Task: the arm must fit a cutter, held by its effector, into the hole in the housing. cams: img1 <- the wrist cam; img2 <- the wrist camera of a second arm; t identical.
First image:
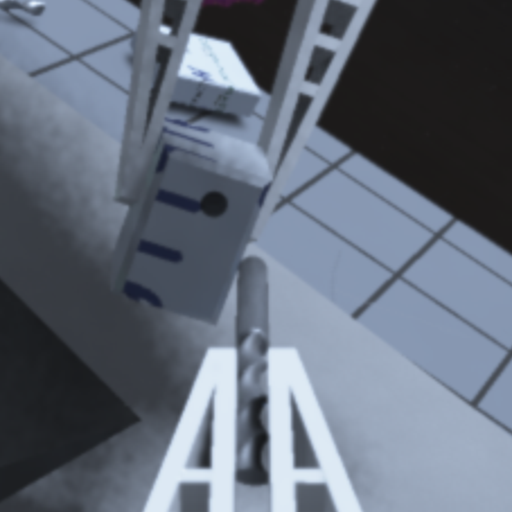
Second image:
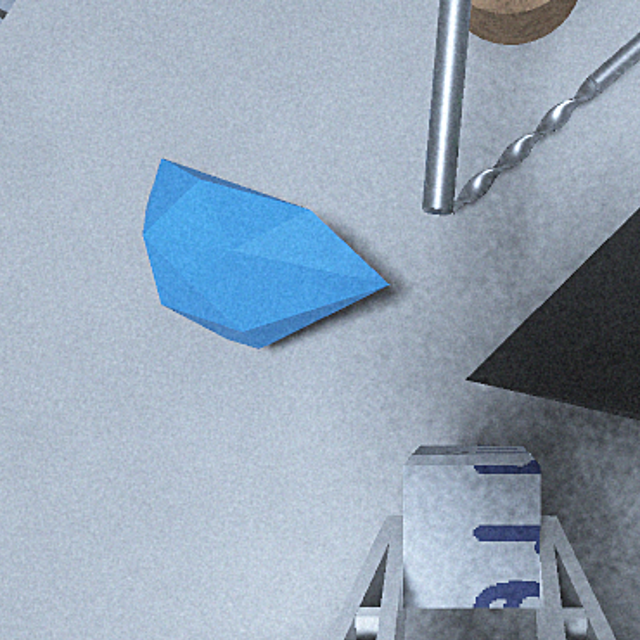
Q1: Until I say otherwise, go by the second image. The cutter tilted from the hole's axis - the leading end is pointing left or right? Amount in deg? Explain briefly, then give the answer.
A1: Leading end at (437,213)
20 mm back along its center line: (451,47)
If it were straight, that would be at (437,47)
The difference has a component of 14.2 px right
At about 8.15 px/mm, that's 14.2 / 8.15 = 1.7 mm
Its tail end leans asin(1.7 / 20) = 5° that way, so its leading end points left
=> left, 5 degrees
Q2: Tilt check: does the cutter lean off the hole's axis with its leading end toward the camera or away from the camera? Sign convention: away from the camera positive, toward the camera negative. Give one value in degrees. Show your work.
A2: Leading end at (437,213)
20 mm back along its center line: (451,47)
If it were straight, that would be at (437,47)
The difference has a component of 0.9 px toward the camera
At about 2.22 px/mm, that's 0.9 / 2.22 = 0.4 mm
Its tail end leans asin(0.4 / 20) = 1° that way, so its leading end points away from the camera
=> 1
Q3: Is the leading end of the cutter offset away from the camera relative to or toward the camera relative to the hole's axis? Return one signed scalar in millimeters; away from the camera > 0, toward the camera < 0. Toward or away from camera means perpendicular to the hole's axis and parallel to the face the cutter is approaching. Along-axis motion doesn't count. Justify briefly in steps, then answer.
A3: The second image: leading end at (437,213), hole at (461,452)
The first image: leading end at (252,269), hole at (214,204)
Let g be the gap along the axis, d the offset away from the second image's camera, and s the offset to the right in the second image
s ≈ -3.1 mm
In the second image it looks 29.7 mm out along the axis: 1.0 g + 0.06 d = 29.7
In the first image it looks 9.3 mm out along the axis: 0.31 g + 0.84 d - 0.44 s = 9.3
Solving: g = 29.8 mm, d = -1.5 mm
=> -1.5
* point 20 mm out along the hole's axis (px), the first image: (221,249)
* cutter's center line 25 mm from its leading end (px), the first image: (252,334)
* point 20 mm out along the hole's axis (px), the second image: (461,294)
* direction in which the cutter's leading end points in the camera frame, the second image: [-0.09, 0.99, 0.11]
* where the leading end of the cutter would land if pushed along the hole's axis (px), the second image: (437,453)
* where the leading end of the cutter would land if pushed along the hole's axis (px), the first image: (237,199)
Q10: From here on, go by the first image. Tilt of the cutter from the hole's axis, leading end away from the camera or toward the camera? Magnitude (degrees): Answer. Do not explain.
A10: away, 4 degrees
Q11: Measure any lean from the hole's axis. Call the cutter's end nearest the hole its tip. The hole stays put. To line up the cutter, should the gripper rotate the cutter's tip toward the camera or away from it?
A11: Rotate the tip 4° toward the camera.
